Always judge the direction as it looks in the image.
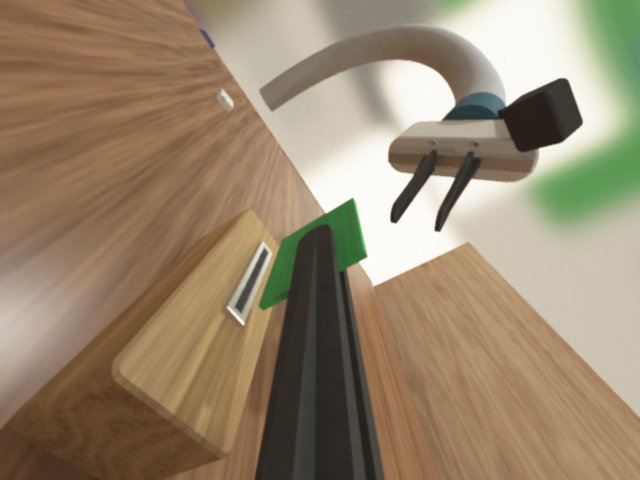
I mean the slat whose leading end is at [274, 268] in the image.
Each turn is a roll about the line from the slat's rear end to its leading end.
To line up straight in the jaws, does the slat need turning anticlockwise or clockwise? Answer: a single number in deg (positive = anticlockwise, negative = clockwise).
2

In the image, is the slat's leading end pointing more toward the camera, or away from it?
Away
